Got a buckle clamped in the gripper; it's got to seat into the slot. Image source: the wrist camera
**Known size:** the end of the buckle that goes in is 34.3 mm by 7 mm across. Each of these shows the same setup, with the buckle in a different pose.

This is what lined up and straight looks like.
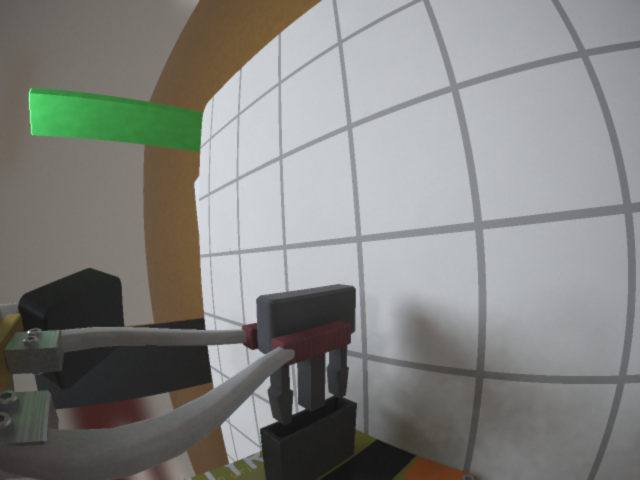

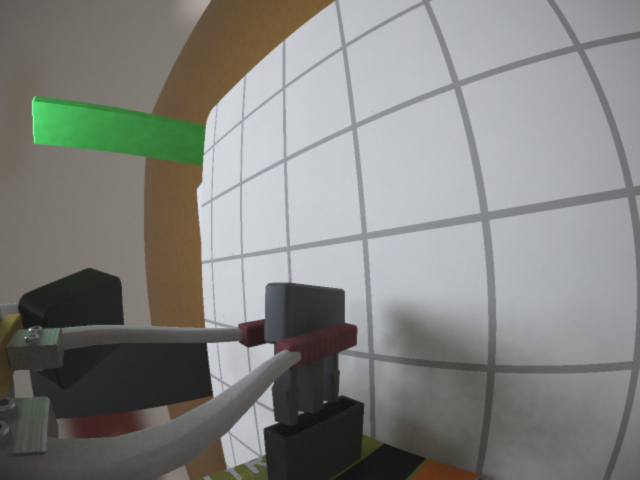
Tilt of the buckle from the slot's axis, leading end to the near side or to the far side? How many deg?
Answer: near side, 10°
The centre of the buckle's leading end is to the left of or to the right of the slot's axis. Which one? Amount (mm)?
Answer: left, 2.8 mm
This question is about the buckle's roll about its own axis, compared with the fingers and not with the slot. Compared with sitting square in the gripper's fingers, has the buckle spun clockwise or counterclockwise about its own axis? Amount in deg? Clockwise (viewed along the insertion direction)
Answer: counterclockwise, 15°
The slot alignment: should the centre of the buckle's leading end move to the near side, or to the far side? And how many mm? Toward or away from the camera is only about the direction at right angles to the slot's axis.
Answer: far side, 1.7 mm
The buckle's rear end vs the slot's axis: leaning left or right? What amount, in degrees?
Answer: 0°
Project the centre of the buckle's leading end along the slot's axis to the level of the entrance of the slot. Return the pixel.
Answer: (309, 418)
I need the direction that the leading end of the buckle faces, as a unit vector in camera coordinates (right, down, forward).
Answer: [0.00, 0.98, -0.22]

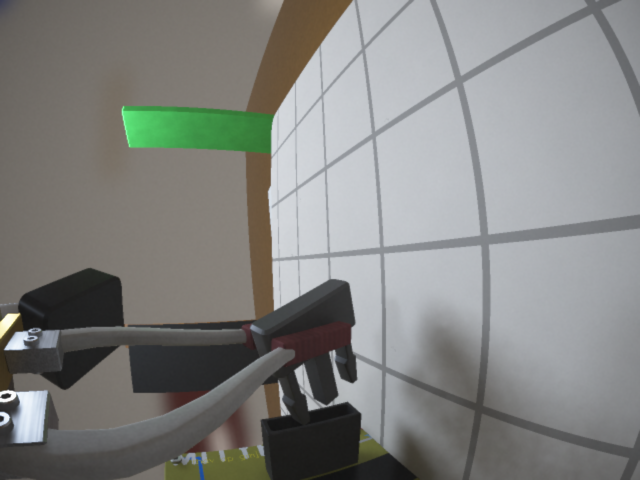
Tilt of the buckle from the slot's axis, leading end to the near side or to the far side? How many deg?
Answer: far side, 14°
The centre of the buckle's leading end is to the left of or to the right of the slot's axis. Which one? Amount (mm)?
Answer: right, 5.7 mm
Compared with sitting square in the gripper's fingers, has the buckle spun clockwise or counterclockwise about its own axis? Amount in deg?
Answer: 0°
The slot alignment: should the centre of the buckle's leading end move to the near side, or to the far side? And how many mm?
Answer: near side, 1.5 mm
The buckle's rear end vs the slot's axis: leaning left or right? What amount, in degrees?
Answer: left, 11°
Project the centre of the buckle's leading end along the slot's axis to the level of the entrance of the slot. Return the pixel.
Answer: (326, 415)
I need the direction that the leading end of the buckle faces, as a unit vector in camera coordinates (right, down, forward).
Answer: [0.18, 0.95, 0.24]

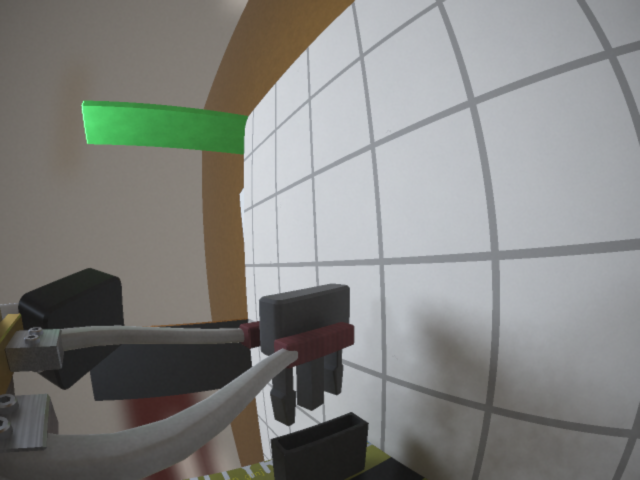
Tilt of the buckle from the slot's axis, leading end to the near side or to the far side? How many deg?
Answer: 0°
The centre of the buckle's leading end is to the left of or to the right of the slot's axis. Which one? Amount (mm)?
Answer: left, 4.1 mm
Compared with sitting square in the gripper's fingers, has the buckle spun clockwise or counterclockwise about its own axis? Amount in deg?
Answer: counterclockwise, 8°
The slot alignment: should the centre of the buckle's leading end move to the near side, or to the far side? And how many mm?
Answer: far side, 2.2 mm
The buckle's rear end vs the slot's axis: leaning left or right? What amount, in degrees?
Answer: 0°
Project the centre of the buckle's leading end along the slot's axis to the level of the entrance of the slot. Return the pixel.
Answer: (310, 434)
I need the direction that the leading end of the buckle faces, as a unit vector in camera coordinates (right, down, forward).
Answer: [0.00, 1.00, 0.00]

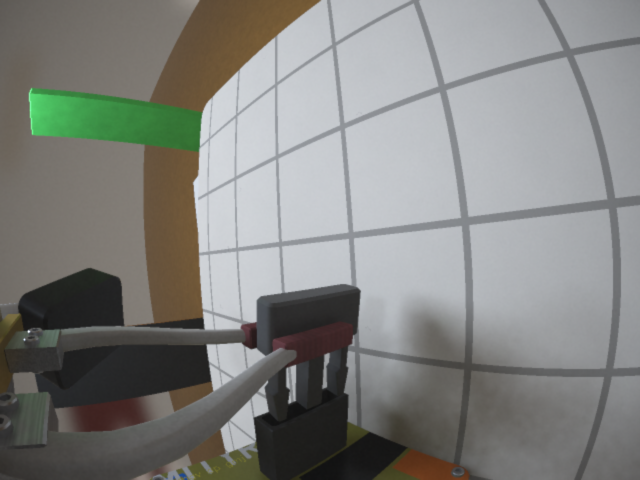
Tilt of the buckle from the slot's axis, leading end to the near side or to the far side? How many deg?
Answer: far side, 5°
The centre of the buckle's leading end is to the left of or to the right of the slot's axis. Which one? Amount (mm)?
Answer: right, 1.6 mm
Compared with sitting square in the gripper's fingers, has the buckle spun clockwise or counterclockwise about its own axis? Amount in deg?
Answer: clockwise, 4°
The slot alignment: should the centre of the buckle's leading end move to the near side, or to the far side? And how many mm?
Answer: far side, 2.3 mm
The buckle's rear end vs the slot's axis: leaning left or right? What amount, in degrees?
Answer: right, 3°
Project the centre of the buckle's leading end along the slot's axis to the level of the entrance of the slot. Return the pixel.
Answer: (308, 409)
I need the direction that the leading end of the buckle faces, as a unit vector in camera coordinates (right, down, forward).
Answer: [-0.05, 1.00, 0.08]

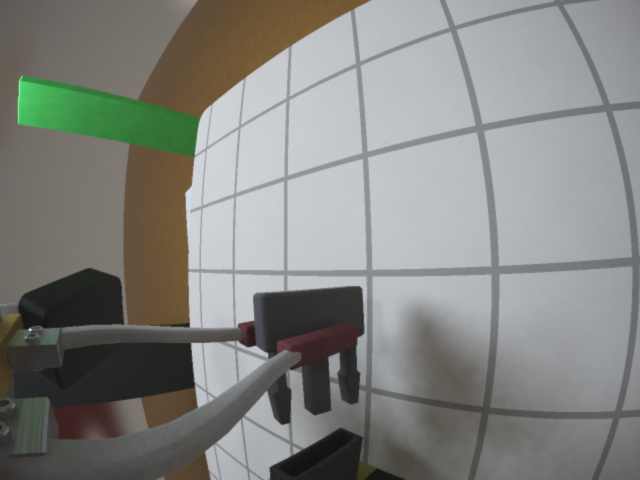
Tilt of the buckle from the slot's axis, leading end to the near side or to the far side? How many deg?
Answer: near side, 4°
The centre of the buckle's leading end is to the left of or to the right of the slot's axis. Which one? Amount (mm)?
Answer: left, 1.9 mm
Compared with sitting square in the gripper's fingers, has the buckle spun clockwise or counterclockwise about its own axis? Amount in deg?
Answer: clockwise, 14°
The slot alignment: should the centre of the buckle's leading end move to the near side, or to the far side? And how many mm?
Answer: near side, 2.4 mm
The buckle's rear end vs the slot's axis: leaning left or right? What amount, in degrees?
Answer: left, 6°
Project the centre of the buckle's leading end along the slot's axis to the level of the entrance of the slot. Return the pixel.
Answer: (315, 447)
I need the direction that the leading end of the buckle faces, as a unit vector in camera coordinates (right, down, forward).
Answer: [0.05, 0.99, -0.12]
